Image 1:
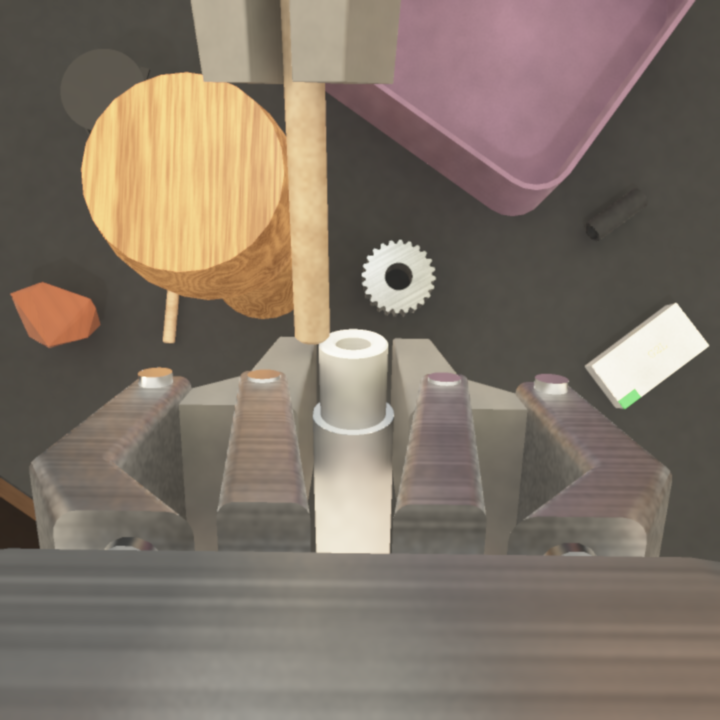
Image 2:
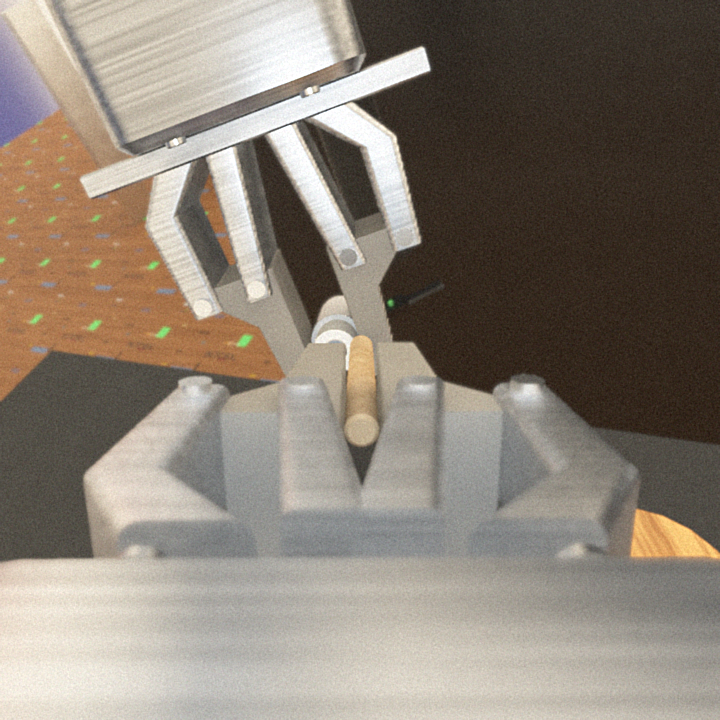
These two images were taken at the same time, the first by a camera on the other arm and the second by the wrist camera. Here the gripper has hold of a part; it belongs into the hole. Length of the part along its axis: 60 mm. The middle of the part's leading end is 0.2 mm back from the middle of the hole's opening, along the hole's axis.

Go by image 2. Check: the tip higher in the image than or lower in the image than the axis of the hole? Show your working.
Tip at x=361, y=345, hole at x=335, y=352
Gap along the axis ≈ 0.2 mm
Pushed straight in, it lands at x=361, y=345
Its miss has a component of 6.7 px toward the top of the picture
Scale that way ≈ 3.59 px/mm
Offset = 6.7 / 3.59 = 1.9 mm
=> Higher
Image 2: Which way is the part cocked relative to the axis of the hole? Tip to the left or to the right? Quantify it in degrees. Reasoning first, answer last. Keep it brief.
Tip at x=361, y=345
50 mm back along its center line: x=361, y=412
If it were straight, that would be at x=359, y=409
The difference has a component of 2.2 px to the right
At about 5.3 px/mm, that's 2.2 / 5.3 = 0.4 mm
Its tail end leans asin(0.4 / 50) = 0° that way
=> 0°
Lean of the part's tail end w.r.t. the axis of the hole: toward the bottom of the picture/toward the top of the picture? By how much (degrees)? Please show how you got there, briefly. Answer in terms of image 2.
Tip at x=361, y=345
50 mm back along its center line: x=361, y=412
If it were straight, that would be at x=359, y=409
The difference has a component of 2.9 px toward the bottom of the picture
At about 5.01 px/mm, that's 2.9 / 5.01 = 0.6 mm
Its tail end leans asin(0.6 / 50) = 1° that way, so its tip points toward the top of the picture
=> Down, 1°
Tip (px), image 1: x=312, y=339
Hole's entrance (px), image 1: x=353, y=341
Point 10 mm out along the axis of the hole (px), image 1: x=353, y=288
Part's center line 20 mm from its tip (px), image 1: x=309, y=227
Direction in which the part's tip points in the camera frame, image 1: [0.00, 0.92, 0.40]
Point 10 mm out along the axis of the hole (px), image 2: x=333, y=362
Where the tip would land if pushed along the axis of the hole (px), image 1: x=312, y=340
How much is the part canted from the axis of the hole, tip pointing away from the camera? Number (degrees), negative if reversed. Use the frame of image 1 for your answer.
-1
